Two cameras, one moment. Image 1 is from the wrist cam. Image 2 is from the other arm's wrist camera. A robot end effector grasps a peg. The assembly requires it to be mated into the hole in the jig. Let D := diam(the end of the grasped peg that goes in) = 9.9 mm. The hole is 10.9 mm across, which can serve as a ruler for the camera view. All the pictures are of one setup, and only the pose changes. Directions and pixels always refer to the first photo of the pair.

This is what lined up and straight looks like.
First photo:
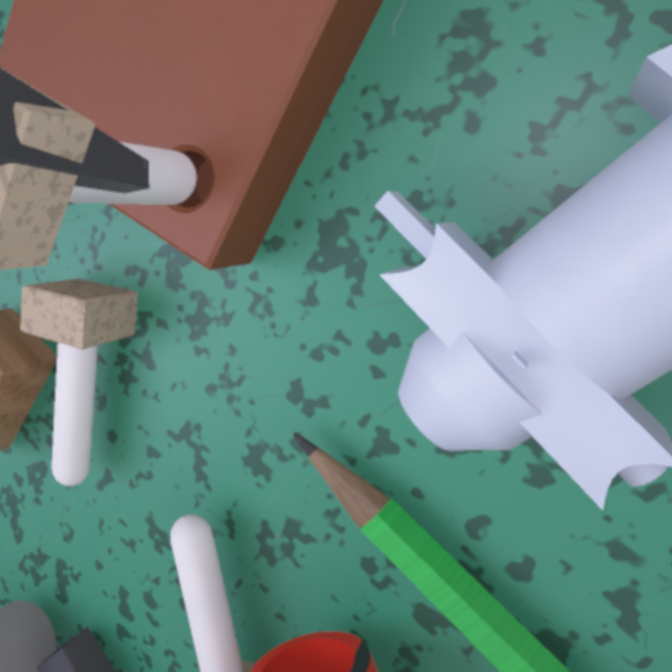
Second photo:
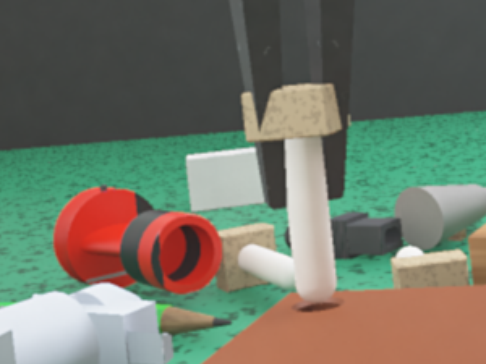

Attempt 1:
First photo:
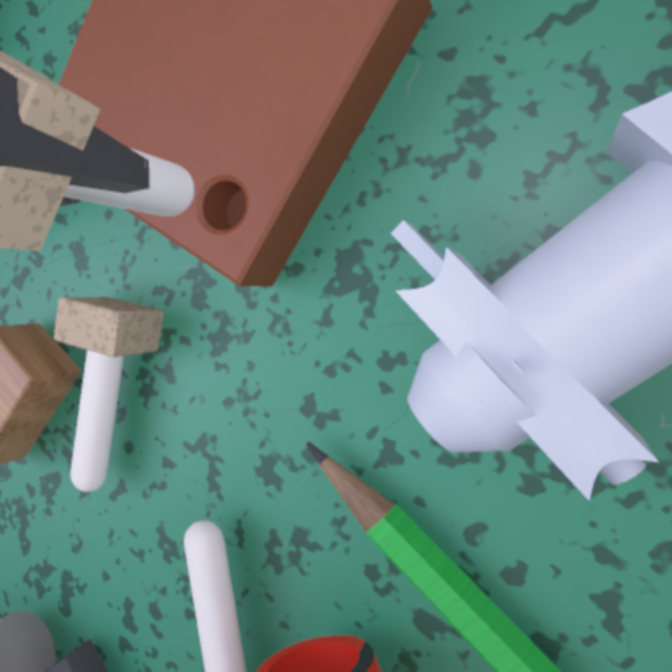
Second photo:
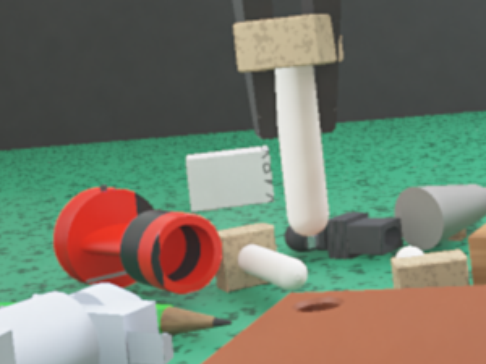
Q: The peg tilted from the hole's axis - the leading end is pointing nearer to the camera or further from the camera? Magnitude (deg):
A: 0°
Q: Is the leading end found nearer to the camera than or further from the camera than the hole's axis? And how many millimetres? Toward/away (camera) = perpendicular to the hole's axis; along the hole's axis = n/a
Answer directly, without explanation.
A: 0.1 mm nearer

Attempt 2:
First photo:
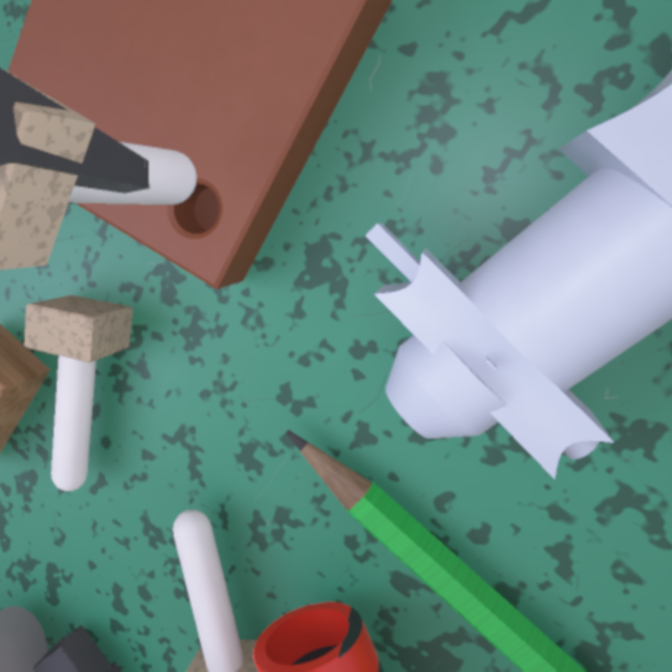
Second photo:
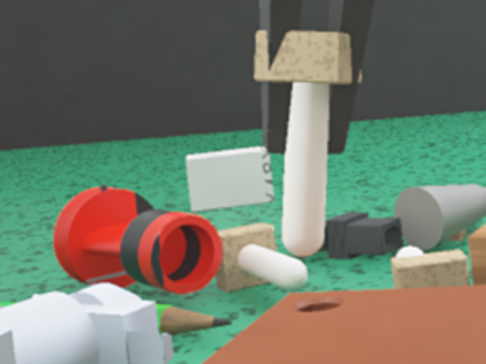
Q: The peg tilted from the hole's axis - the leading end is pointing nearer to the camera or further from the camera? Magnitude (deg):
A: 8° nearer
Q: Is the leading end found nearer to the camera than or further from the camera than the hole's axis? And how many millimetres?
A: 2.8 mm nearer

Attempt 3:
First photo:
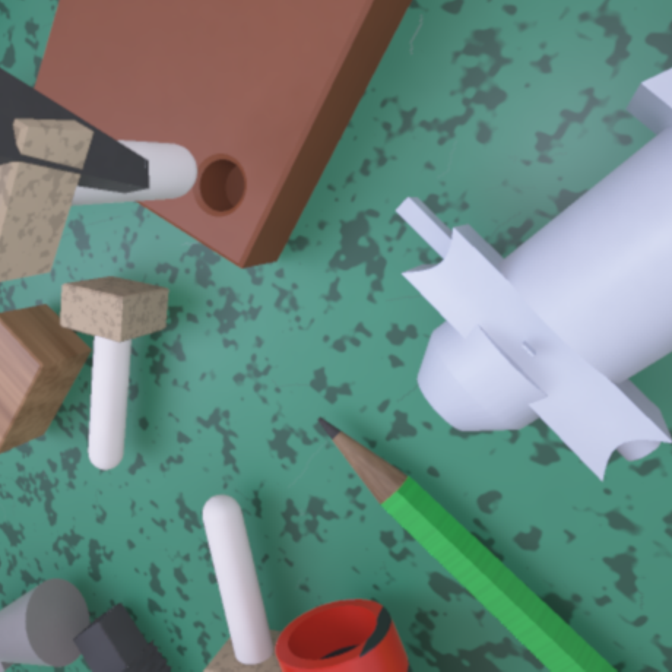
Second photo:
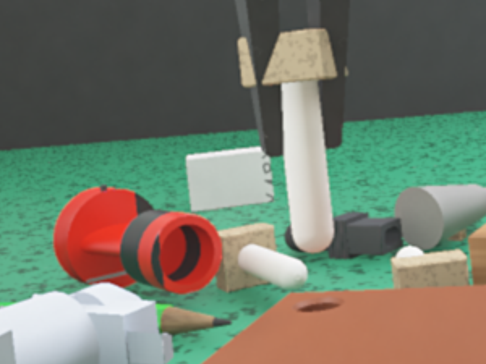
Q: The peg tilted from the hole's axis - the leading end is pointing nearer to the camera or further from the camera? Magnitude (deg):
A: 0°
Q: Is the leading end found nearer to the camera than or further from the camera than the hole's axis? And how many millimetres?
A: 0.5 mm further
